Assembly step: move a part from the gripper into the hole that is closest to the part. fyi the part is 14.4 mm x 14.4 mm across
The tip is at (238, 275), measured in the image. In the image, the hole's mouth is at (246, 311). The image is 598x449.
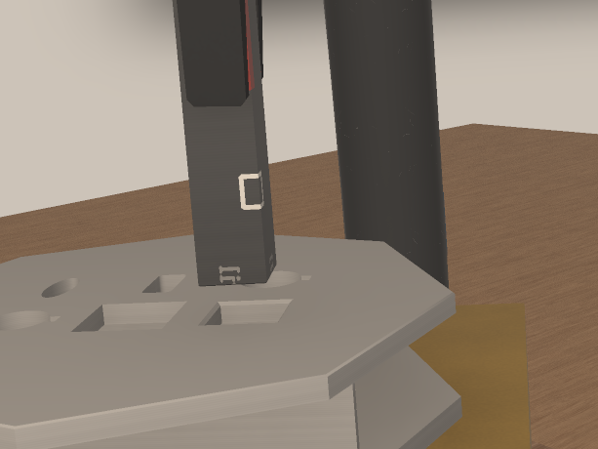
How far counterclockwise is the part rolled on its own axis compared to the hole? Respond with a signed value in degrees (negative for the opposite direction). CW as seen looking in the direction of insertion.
3
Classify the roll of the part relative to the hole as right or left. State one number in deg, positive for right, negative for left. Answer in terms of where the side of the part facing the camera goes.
3
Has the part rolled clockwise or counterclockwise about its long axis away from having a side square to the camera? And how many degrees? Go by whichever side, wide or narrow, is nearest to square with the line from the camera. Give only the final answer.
11° clockwise
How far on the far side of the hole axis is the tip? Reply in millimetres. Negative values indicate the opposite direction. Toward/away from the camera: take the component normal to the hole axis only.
-5
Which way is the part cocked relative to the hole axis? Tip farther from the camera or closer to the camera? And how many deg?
0°
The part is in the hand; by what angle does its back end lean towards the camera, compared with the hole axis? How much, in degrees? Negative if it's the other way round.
0
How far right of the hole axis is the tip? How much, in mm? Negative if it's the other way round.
-1
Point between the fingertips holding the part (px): (227, 95)
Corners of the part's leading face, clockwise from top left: (211, 268), (276, 265), (267, 283), (198, 286)
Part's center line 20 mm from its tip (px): (230, 184)
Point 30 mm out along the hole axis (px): (234, 177)
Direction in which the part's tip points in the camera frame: [0.06, 0.99, 0.16]
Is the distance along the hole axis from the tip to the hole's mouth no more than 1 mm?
No
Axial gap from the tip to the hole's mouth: 9 mm
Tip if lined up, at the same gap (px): (243, 270)
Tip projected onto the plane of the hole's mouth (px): (242, 318)
